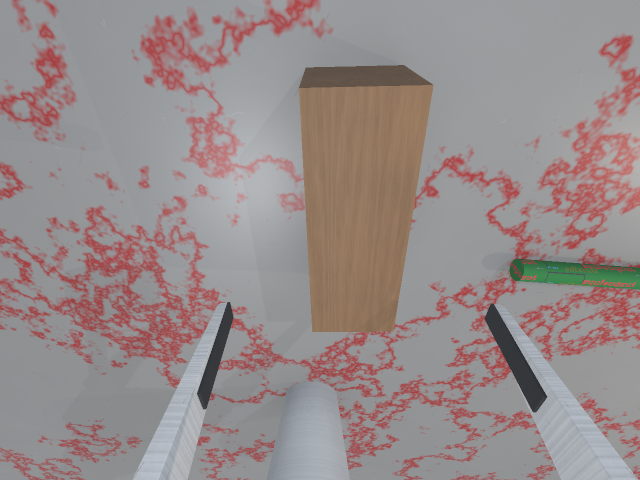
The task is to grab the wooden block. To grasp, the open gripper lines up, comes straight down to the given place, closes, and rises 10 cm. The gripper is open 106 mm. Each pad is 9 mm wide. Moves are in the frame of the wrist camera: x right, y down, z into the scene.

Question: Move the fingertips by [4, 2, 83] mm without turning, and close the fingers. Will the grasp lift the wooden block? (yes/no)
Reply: yes

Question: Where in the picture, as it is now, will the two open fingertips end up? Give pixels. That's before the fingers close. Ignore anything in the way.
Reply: [270, 286] and [428, 287]
